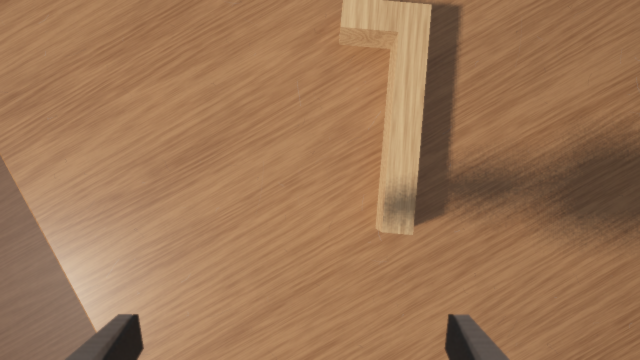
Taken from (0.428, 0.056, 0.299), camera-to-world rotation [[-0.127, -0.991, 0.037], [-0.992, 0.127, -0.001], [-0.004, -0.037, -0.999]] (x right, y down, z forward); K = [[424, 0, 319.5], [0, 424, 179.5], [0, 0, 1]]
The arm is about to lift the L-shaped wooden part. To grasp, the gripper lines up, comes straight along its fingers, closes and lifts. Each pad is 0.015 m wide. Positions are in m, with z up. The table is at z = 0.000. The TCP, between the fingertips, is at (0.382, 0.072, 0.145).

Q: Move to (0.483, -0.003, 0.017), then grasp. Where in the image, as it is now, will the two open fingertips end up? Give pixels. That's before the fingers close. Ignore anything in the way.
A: (317, 104) and (480, 103)

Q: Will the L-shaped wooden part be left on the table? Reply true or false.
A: false

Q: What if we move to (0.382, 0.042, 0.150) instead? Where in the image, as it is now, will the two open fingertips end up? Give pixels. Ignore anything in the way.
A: (222, 324) and (537, 324)

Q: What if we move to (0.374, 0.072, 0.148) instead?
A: (140, 356) and (451, 356)
